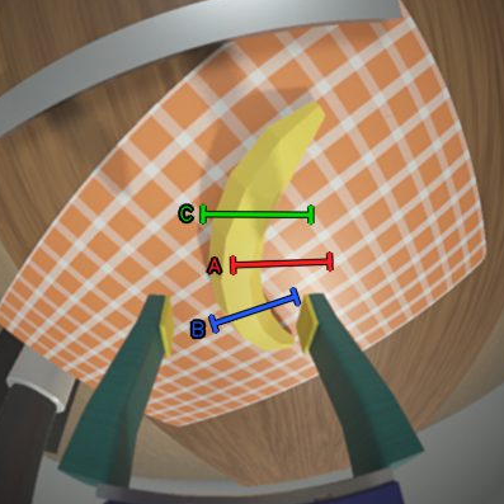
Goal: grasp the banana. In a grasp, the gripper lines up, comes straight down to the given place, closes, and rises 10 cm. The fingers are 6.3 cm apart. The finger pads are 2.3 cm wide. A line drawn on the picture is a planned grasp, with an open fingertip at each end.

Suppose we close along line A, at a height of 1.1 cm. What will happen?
A finger hits the banana on the way in.
